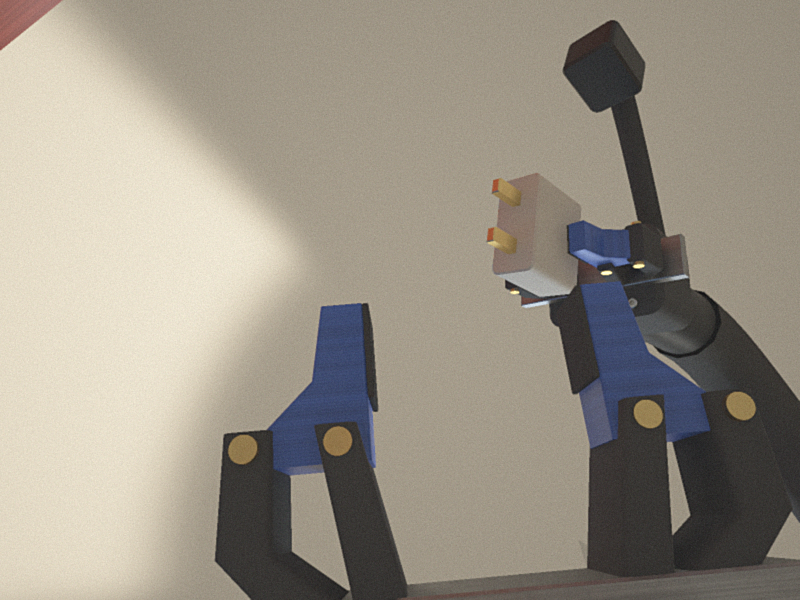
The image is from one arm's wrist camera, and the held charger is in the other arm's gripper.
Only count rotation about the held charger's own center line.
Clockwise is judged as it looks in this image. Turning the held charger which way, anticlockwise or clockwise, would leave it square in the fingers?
anticlockwise
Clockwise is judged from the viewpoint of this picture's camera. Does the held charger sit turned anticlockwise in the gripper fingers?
no
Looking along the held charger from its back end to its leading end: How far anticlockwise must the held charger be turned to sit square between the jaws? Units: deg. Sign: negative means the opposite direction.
-5.3
